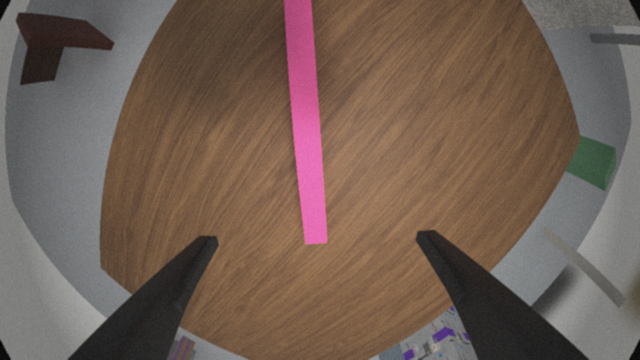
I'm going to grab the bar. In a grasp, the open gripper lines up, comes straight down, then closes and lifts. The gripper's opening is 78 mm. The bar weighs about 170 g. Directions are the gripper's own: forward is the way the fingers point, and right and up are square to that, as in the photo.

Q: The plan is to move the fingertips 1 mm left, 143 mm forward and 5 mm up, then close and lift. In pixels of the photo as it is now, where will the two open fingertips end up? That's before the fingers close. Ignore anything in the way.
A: (273, 147) and (353, 145)

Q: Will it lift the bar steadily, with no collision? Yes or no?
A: Yes

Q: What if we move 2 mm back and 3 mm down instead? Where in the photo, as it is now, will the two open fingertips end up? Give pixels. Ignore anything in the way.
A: (218, 248) and (416, 243)

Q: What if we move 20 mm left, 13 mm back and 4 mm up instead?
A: (160, 246) and (378, 252)
